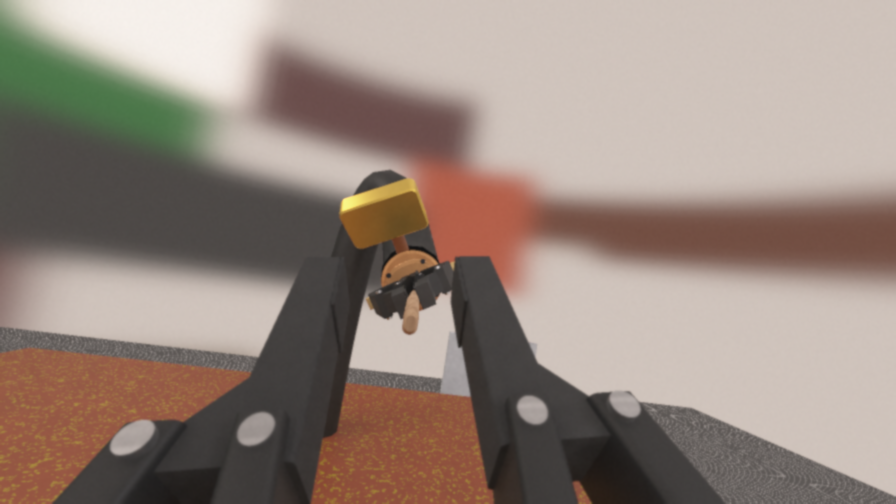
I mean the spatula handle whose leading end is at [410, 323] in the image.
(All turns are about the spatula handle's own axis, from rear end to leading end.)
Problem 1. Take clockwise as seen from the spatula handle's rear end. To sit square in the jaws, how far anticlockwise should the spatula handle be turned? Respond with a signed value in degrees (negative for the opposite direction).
-32

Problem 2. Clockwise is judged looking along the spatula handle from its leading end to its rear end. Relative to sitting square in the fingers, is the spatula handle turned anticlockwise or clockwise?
clockwise
